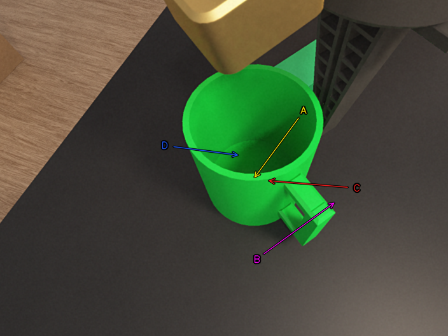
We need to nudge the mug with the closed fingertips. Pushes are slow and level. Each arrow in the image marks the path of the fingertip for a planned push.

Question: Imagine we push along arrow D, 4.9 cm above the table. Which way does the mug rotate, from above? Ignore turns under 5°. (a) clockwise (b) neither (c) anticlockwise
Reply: b
